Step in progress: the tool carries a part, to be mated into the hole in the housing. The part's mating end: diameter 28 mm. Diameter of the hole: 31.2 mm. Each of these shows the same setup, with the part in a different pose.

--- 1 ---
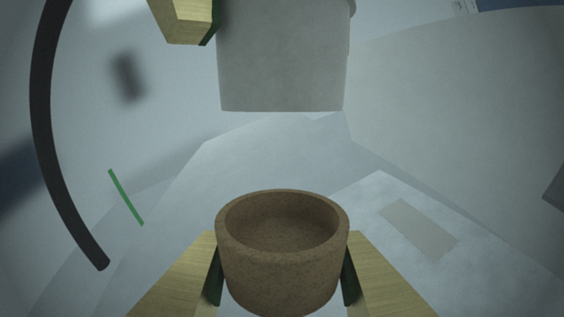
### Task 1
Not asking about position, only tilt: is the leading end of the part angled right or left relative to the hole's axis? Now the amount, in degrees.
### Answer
0°

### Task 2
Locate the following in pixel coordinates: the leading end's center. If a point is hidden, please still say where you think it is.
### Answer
[282, 108]

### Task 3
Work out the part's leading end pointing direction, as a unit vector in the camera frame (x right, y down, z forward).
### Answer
[0.00, 0.96, 0.28]

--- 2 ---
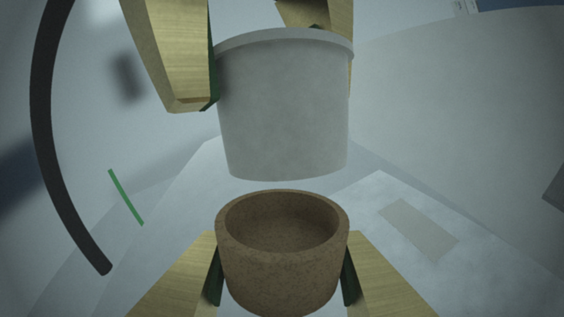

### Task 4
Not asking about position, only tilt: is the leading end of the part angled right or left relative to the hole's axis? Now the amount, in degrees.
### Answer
Right, 5°

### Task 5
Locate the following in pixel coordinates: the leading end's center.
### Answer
[287, 163]

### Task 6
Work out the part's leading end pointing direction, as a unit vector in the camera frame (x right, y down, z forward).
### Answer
[0.08, 0.98, 0.19]

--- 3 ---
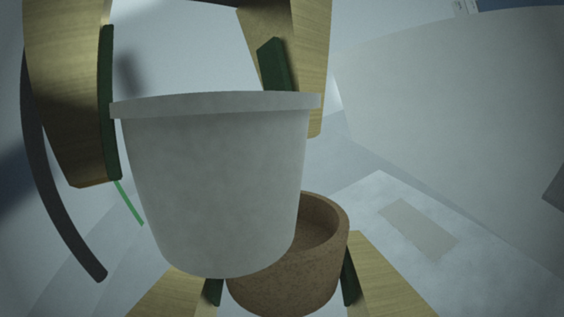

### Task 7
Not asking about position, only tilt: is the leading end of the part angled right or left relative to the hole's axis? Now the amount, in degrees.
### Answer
Left, 1°

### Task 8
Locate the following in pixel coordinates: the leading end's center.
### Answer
[224, 227]

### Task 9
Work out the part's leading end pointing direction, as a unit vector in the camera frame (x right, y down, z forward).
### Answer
[-0.01, 0.96, 0.29]

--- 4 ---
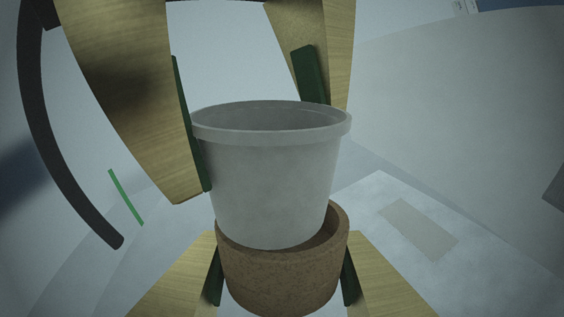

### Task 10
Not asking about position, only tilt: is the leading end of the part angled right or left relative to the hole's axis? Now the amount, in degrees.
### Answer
Left, 1°

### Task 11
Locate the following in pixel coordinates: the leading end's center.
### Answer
[270, 210]

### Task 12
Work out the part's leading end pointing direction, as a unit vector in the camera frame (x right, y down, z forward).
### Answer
[-0.01, 0.92, 0.39]

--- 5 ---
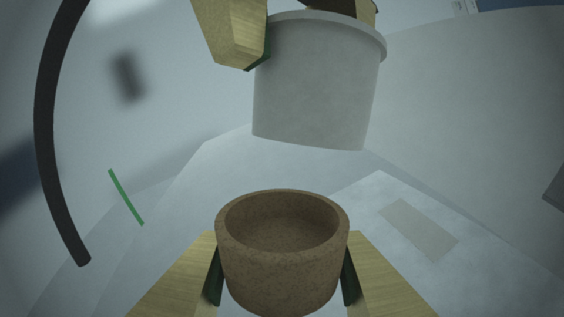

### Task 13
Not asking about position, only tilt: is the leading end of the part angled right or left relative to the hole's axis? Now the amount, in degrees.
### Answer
Left, 7°

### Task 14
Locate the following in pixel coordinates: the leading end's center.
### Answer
[307, 140]

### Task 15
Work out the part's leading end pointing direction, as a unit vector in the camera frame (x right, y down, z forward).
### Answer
[-0.12, 0.98, 0.18]

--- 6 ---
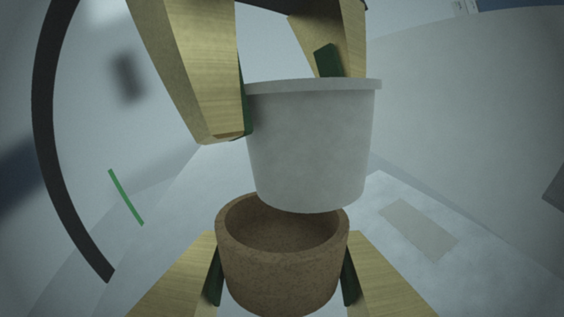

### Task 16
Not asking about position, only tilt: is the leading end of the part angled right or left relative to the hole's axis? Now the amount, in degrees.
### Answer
Right, 4°

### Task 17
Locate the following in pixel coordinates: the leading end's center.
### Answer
[310, 183]

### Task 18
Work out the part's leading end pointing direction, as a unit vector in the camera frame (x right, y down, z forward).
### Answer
[0.07, 0.95, 0.32]

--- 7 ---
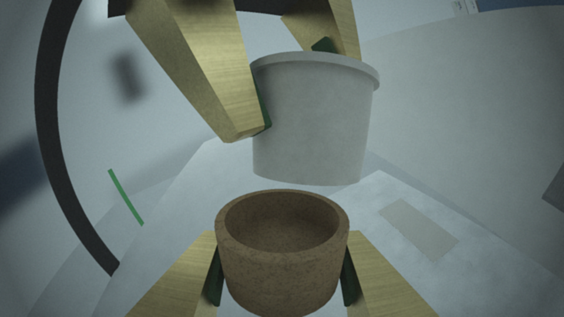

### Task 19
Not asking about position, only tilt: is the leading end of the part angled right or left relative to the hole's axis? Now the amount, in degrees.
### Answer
Left, 3°

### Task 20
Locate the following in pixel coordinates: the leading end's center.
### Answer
[306, 173]

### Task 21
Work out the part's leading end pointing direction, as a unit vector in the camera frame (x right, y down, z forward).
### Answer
[-0.07, 0.99, 0.10]
